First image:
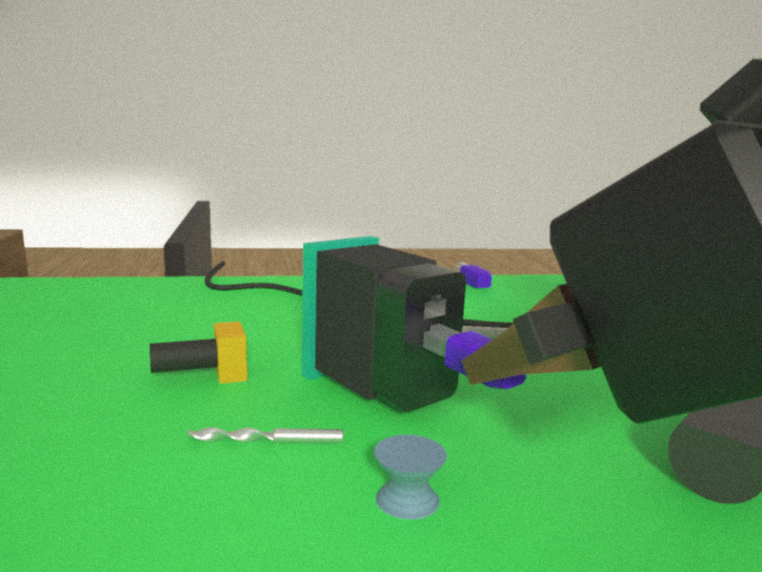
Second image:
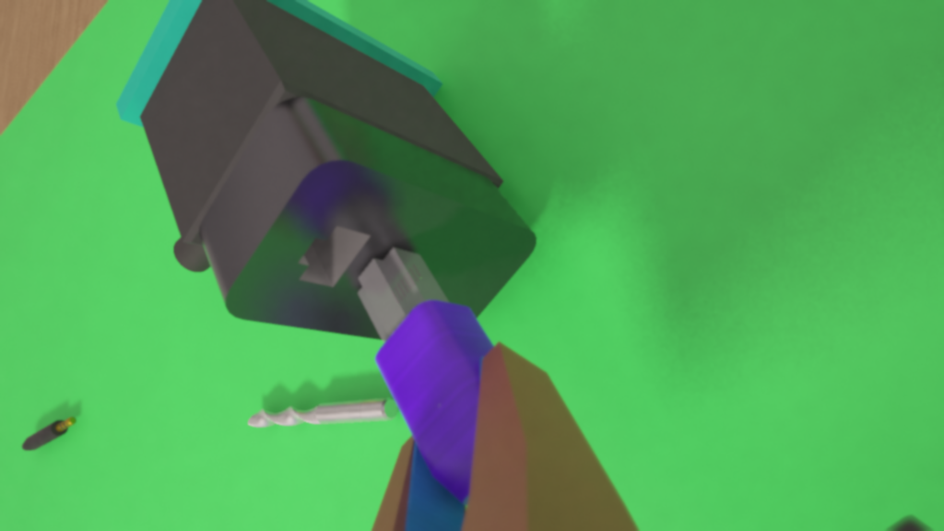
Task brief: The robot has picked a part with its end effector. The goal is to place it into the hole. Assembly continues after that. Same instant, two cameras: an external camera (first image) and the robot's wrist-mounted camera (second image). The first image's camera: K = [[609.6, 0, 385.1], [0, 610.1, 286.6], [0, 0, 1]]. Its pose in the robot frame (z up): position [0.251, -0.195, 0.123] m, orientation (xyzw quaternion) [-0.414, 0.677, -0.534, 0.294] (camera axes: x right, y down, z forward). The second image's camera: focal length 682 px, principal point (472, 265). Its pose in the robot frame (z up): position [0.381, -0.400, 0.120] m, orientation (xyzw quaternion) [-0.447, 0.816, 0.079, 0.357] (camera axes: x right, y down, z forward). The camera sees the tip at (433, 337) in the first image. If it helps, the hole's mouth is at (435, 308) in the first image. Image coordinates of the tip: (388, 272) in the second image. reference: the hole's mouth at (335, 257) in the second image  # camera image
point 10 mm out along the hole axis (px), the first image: (452, 314)
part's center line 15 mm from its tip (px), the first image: (459, 348)
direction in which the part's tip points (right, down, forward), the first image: [-0.62, -0.24, 0.75]
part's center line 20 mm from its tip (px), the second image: (435, 355)
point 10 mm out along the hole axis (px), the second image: (356, 297)
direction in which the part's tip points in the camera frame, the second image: [-0.46, -0.68, 0.57]
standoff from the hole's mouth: 0 mm
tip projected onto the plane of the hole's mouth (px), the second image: (387, 271)
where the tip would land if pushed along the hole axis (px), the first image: (432, 336)
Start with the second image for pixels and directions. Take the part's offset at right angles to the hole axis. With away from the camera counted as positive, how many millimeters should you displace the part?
-10 mm
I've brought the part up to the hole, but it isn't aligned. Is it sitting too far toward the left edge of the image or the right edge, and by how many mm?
The right edge, 7 mm
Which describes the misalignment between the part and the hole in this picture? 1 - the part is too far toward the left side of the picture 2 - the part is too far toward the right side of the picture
2
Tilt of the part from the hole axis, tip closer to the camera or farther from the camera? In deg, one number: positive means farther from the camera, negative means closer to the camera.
-2
